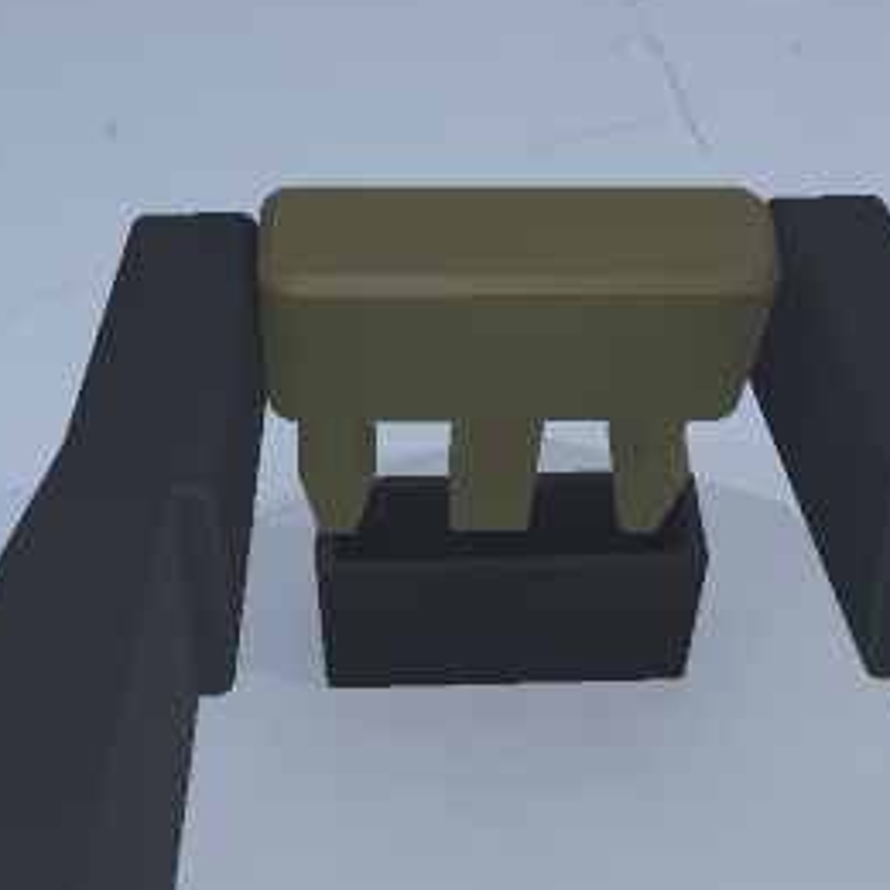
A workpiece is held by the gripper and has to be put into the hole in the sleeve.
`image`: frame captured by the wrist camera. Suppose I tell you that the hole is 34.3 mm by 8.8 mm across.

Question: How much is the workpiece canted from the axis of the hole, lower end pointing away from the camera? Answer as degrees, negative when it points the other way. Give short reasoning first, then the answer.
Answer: If it were straight, the workpiece would be seen about 39° from end-on
It's seen about 33° from end-on
Its back end leans 39 - 33 = 6° closer to the camera, so its lower end points farther from the camera
=> 6

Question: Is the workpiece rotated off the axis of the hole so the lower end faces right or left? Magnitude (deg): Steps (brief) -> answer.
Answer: Lower end at (486, 498)
30 mm back along its center line: (513, 277)
If it were straight, that would be at (495, 246)
The difference has a component of 19.7 px right
At about 13.58 px/mm, that's 19.7 / 13.58 = 1.5 mm
Its back end leans asin(1.5 / 30) = 3° that way, so its lower end points left
=> 3 degrees left

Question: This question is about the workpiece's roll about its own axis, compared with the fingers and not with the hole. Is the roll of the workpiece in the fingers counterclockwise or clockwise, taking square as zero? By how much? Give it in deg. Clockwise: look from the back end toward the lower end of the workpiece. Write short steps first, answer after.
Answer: Across its lower end, its midline runs from (319, 498) to (653, 497)
Square in the fingers, that would run from (319, 499) to (652, 497)
So it's rolled about 0°
=> 0 degrees

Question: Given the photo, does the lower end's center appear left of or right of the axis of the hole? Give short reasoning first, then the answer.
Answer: Lower end at (486, 498), hole at (508, 520)
Gap along the axis ≈ 11.7 mm
Pushed straight in, it lands at (483, 575)
Its miss has a component of 22.4 px left
Scale that way ≈ 10.53 px/mm
Offset = 22.4 / 10.53 = 2.1 mm
=> Left

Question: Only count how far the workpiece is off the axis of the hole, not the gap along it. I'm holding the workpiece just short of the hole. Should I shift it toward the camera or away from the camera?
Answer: I should shift it away from the camera.

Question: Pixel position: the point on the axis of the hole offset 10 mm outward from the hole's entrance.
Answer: (512, 453)

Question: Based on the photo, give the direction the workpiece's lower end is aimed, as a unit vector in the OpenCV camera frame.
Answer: [-0.02, 0.59, 0.81]

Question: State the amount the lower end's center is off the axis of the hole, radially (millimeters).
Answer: 7.0
